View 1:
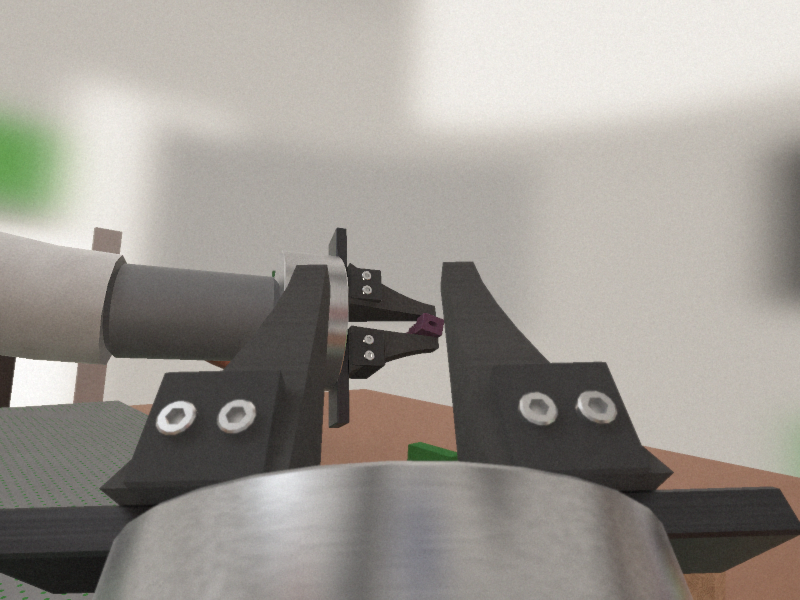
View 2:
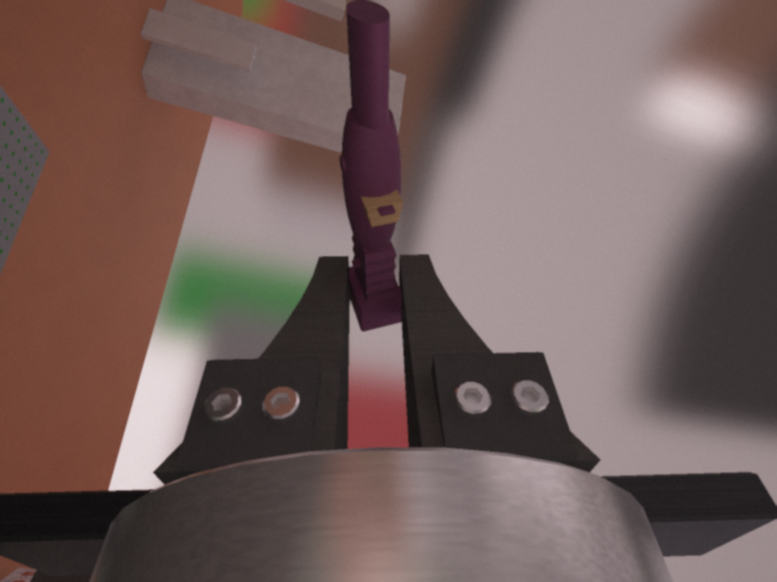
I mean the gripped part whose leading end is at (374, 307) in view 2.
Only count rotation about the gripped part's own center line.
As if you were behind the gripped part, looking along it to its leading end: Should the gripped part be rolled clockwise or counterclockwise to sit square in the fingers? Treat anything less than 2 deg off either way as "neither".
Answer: clockwise
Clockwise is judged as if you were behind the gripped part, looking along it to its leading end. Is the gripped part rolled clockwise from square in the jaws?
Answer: no
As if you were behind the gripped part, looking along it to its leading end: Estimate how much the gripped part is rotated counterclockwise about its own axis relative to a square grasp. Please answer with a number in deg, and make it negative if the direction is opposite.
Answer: 15.6
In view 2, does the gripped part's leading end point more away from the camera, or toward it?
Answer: away
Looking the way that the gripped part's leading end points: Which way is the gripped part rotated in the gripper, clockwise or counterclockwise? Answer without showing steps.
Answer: counterclockwise
